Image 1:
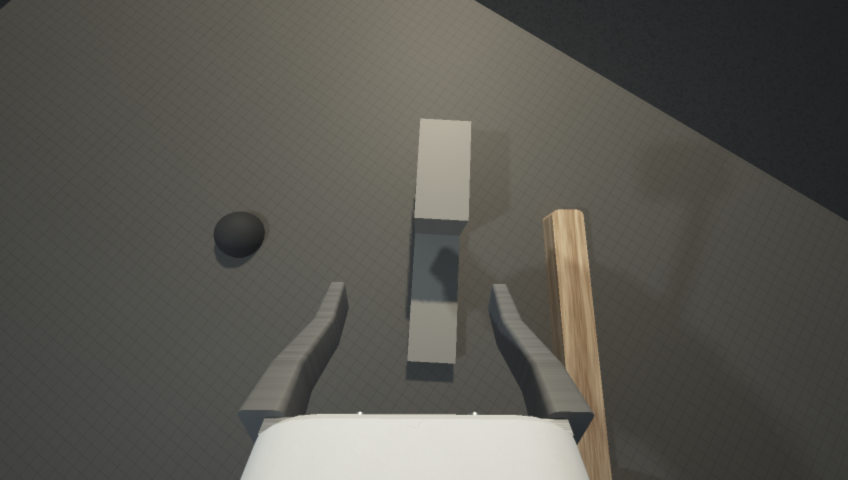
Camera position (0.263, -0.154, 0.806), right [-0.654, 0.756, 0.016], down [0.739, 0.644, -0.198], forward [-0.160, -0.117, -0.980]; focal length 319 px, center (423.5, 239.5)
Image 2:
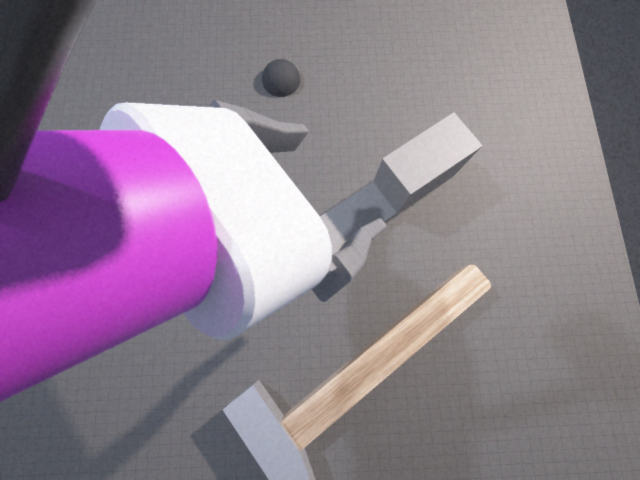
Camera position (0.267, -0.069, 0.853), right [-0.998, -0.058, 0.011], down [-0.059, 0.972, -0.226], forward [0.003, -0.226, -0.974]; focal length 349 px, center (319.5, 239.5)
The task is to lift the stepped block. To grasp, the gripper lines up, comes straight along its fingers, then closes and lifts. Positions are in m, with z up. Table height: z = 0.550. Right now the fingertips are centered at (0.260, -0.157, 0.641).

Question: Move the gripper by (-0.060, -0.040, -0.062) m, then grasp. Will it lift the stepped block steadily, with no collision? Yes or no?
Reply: Yes

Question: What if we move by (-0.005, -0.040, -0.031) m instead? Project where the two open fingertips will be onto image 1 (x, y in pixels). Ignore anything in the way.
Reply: (317, 248) and (435, 249)

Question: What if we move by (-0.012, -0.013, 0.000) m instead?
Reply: (344, 261) and (483, 263)
